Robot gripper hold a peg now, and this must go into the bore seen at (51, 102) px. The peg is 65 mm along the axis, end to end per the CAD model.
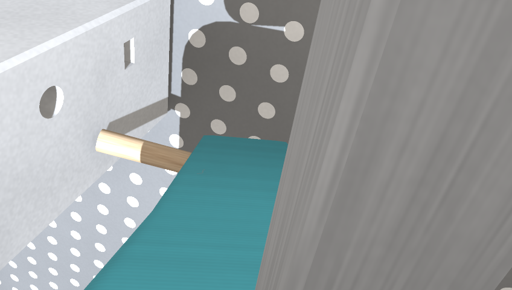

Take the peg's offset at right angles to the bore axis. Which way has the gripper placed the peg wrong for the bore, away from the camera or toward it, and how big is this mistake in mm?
Away from the camera, 15.5 mm.
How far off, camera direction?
15.5 mm too far from the camera.
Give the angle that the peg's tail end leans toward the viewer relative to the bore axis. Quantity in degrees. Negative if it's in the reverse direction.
-17
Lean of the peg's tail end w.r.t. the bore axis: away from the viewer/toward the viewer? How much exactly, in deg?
Away, 17°
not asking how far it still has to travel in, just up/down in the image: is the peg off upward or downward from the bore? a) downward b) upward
a
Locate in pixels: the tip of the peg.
(100, 140)
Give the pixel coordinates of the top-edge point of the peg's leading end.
(103, 128)
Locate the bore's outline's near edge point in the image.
(41, 98)
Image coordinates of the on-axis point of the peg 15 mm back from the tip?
(178, 160)
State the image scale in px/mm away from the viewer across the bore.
4.3
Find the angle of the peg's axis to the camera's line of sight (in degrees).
77°
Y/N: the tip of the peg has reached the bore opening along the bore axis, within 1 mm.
Yes
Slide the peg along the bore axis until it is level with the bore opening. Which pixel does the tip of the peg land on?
(96, 138)
